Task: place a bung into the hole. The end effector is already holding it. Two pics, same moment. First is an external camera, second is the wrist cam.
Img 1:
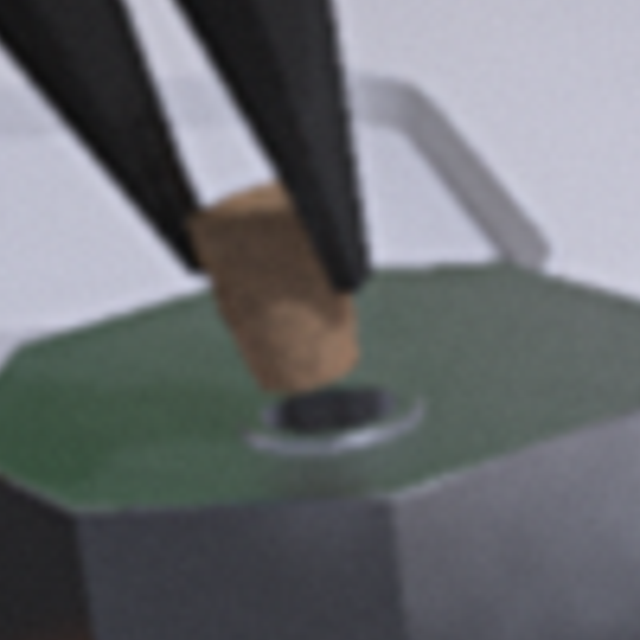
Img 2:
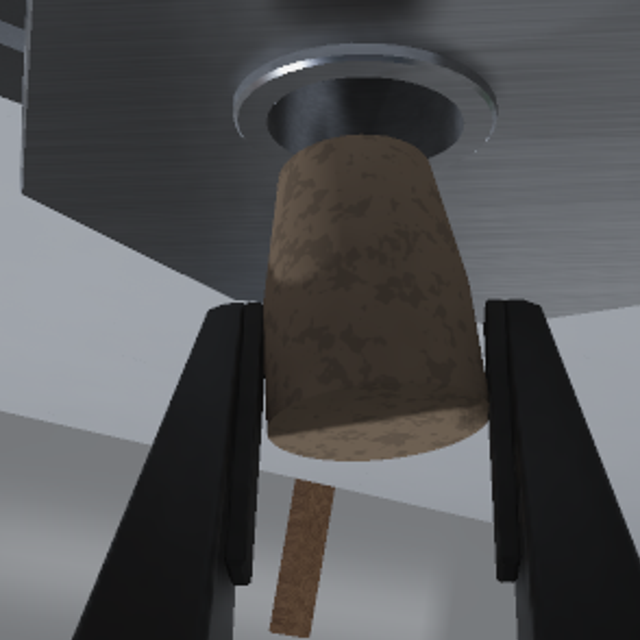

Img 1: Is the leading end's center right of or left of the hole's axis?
Left
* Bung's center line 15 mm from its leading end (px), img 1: [278, 271]
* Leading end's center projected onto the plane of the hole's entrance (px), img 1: [314, 421]
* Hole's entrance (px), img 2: [365, 126]
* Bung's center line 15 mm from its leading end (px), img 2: [369, 324]
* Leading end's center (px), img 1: [307, 370]
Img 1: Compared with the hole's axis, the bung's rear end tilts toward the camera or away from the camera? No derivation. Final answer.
Toward
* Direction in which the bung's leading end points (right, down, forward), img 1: [0.27, 0.88, 0.38]
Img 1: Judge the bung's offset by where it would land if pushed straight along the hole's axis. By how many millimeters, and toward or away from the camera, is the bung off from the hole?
4 mm toward the camera.
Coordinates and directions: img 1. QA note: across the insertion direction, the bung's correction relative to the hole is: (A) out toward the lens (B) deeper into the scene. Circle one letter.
B
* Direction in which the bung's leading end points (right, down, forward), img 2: [-0.10, -0.96, 0.26]
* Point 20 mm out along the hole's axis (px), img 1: [312, 274]
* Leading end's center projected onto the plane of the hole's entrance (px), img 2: [354, 103]
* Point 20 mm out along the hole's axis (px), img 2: [366, 321]
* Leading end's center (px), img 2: [355, 178]
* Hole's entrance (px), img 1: [329, 409]
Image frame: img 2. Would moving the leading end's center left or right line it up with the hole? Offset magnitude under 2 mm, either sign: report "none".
none
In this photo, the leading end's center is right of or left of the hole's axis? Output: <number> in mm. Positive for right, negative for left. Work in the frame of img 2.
-1
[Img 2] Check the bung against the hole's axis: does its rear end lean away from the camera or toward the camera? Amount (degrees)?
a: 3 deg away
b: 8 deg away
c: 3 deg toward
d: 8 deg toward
d
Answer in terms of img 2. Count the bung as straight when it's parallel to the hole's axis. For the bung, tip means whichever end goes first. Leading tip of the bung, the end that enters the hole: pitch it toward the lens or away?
Toward the lens
